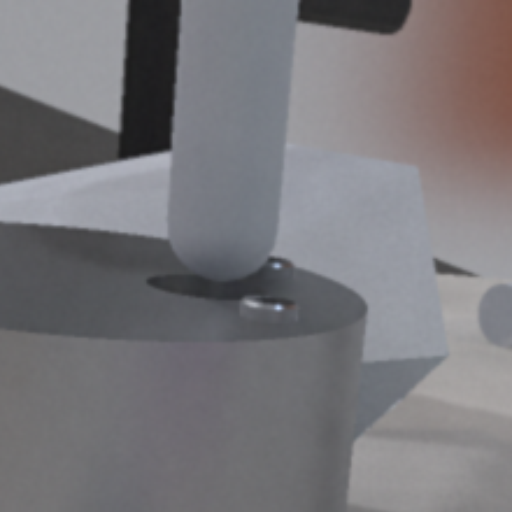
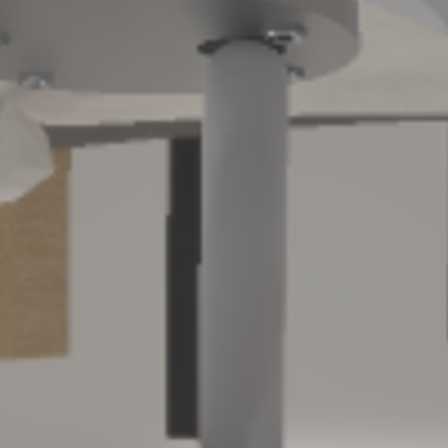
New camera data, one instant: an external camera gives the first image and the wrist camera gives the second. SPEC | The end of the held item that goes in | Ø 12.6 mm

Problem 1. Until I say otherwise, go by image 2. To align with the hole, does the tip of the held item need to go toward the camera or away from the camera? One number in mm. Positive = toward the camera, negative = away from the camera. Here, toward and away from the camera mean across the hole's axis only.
-5.1
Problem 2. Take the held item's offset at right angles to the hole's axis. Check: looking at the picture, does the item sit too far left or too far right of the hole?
Too far right
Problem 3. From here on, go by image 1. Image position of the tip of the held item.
(218, 279)
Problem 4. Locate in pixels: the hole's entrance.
(208, 287)
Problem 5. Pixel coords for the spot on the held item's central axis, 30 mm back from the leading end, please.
(239, 12)
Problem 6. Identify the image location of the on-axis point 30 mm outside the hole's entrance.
(229, 14)
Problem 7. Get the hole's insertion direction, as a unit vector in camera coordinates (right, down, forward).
[-0.14, 0.94, 0.30]
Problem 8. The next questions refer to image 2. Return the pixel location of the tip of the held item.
(246, 41)
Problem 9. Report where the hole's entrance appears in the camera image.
(241, 49)
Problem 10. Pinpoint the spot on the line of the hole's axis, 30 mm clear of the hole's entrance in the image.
(238, 240)
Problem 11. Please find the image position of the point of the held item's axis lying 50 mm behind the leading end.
(242, 374)
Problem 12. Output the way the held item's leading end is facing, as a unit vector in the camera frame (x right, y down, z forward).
[0.01, -0.99, -0.13]
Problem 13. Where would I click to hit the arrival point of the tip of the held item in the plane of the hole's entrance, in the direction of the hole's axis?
(246, 40)
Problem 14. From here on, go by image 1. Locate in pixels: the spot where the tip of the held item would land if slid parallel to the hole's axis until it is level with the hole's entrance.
(218, 280)
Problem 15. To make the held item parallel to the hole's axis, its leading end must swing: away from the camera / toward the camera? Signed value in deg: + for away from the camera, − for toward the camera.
0
